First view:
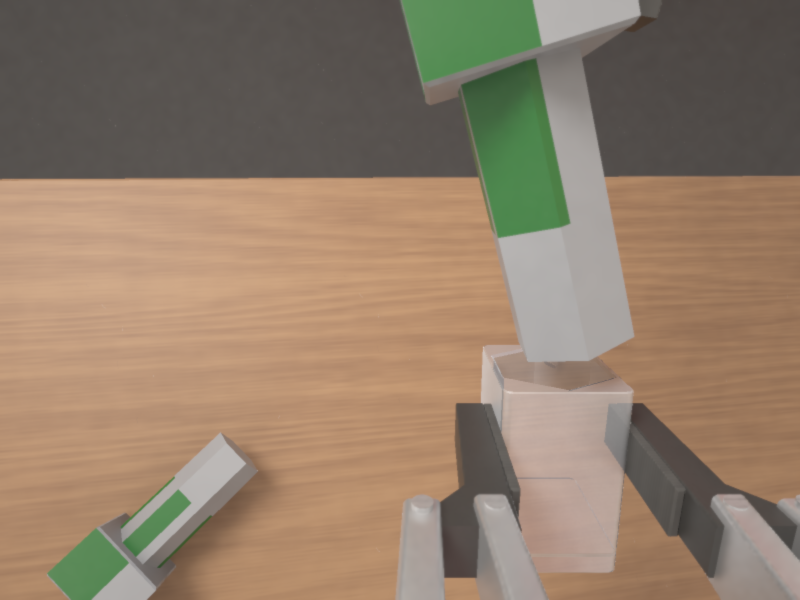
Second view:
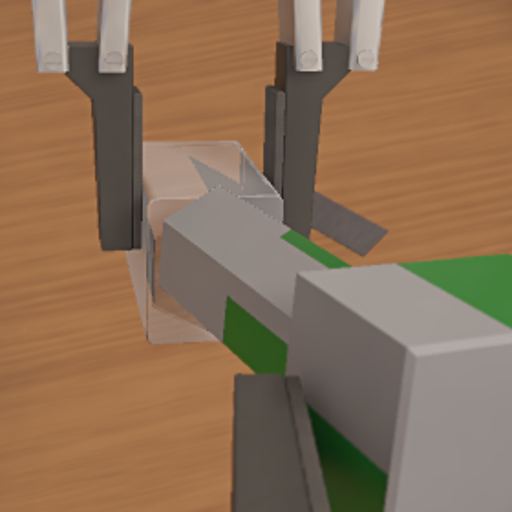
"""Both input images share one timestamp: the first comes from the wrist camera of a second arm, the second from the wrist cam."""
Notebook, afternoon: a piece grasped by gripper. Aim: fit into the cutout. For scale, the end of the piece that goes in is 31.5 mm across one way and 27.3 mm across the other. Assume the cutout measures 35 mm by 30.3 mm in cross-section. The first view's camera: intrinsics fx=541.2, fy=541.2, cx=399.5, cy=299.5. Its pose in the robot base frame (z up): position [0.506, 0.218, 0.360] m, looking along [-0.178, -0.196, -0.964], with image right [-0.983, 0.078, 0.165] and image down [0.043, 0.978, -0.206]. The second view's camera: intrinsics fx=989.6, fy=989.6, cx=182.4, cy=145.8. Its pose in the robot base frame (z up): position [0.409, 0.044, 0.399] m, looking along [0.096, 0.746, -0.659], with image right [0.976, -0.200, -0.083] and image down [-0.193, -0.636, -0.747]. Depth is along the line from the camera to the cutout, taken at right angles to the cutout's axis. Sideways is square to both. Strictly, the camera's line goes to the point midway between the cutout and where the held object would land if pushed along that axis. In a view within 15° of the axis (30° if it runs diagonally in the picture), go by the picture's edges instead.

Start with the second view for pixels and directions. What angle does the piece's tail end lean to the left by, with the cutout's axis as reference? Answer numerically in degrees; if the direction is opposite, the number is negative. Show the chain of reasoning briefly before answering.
Tip at (213, 248)
50 mm back along its center line: (326, 332)
If it were straight, that would be at (259, 341)
The difference has a component of 65.2 px to the right
At about 5.19 px/mm, that's 65.2 / 5.19 = 12.6 mm
Its tail end leans asin(12.6 / 50) = 15° that way, so its tip points to the left
Answer: -15
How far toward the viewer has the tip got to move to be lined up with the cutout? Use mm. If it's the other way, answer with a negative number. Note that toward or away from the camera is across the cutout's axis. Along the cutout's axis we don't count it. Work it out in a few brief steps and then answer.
The second view: tip at (213, 248), cutout at (214, 271)
The first view: tip at (572, 339), cutout at (550, 365)
Let g be the gap along the axis, d the offset away from the second view's camera, and s the offset to the right in the second view
s ≈ 2.1 mm
In the second view it looks -4.9 mm out along the axis: 0.41 g + 0.91 d - 0.01 s = -4.9
In the first view it looks 7.6 mm out along the axis: 0.94 g + 0.25 d - 0.23 s = 7.6
Solving: g = 11.4 mm, d = -10.5 mm
Answer: -10.5
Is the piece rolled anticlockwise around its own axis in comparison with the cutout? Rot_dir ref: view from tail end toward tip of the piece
no
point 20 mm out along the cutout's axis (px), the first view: (554, 299)
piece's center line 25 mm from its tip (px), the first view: (553, 251)
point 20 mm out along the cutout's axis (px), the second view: (229, 303)
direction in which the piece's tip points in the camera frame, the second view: [-0.41, -0.23, 0.88]
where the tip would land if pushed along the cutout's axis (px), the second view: (205, 232)
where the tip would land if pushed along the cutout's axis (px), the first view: (569, 378)
